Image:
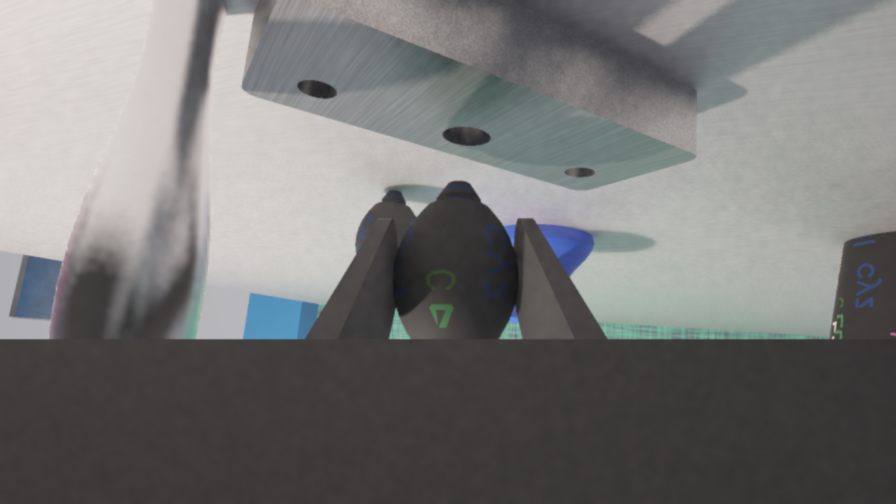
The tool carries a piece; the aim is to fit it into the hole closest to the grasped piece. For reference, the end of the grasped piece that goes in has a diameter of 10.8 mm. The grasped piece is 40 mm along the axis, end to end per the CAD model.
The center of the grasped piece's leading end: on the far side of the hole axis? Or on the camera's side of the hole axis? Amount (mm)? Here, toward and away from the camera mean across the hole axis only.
far side, 6 mm
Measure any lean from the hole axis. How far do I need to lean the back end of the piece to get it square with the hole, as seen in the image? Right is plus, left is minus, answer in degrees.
-3°
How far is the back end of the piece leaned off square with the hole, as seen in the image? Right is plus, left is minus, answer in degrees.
3°
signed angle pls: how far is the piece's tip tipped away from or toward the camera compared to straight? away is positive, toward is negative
+6°
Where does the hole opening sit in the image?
[466, 136]
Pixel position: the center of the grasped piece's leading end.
[459, 185]
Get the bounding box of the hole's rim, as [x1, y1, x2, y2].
[442, 126, 490, 145]
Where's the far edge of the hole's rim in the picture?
[465, 145]
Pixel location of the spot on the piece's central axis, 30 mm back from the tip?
[454, 307]
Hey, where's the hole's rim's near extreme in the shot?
[467, 126]
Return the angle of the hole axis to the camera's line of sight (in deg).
68°
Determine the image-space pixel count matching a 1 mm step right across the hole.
4.3
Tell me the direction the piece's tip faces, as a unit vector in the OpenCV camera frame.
[0.04, -0.96, 0.28]
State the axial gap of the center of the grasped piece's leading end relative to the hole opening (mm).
10 mm
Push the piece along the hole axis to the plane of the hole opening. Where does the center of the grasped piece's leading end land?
[462, 146]
